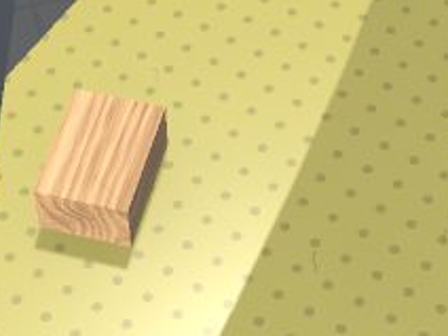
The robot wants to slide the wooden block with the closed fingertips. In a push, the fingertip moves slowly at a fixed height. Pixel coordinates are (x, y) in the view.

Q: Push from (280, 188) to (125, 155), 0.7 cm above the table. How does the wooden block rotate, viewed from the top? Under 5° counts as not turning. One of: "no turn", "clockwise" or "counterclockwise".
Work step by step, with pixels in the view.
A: In the view, it goes mostly left.
The center of mass is at (102, 167).
The push's line passes above the center of mass.
Pushing left, above the center of mass, turns it counterclockwise.
Answer: counterclockwise
